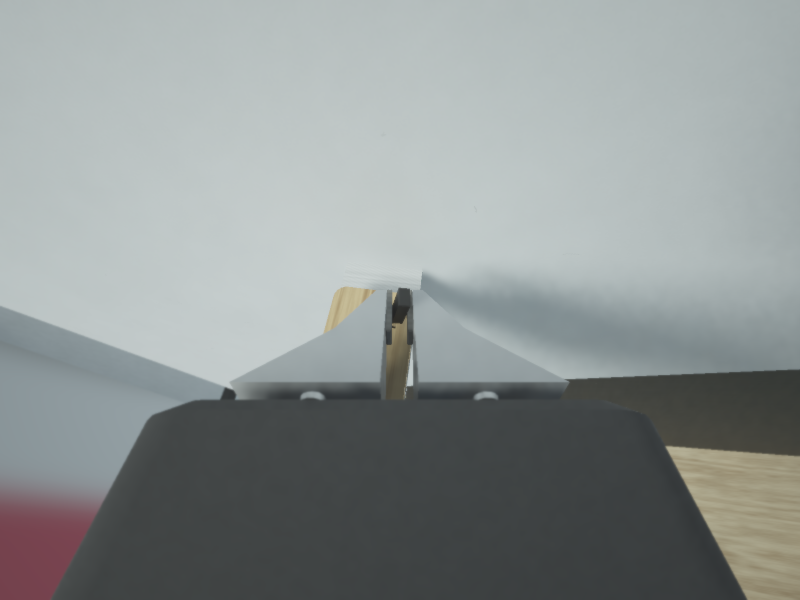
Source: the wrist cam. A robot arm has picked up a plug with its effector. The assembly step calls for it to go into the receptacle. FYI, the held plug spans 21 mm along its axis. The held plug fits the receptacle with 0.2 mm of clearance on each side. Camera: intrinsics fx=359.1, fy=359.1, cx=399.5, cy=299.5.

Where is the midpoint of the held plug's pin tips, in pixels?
(394, 321)
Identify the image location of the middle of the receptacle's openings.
(394, 323)
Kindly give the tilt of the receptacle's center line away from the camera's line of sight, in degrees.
26°
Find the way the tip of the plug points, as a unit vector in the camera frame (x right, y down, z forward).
[-0.16, 0.42, 0.89]
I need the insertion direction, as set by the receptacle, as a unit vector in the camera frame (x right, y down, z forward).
[0.00, 0.49, 0.87]
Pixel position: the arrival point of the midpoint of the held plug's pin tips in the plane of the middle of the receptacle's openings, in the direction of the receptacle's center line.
(394, 323)
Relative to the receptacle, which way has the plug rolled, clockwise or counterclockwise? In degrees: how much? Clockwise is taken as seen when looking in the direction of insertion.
Hard to tell from this view: probably between 2° counterclockwise and 30° counterclockwise. A closer look or another angle would help.
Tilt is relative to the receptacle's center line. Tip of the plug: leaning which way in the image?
Left
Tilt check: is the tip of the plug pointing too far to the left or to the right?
left
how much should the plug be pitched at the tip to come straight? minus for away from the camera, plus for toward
+5°
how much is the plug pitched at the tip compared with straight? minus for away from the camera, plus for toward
-5°
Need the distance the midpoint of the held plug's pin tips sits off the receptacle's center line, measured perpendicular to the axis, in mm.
0.1 mm
